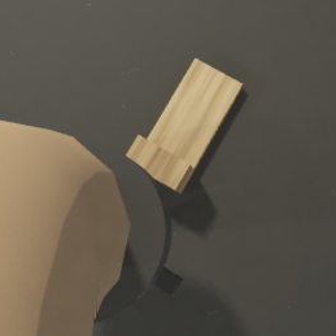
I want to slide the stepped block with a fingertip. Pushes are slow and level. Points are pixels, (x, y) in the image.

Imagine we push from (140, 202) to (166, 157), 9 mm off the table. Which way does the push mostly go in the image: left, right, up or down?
up

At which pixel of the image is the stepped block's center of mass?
(176, 140)

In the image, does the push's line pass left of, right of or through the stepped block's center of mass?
Through it

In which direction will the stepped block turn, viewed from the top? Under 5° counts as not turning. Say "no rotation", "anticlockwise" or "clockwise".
no rotation
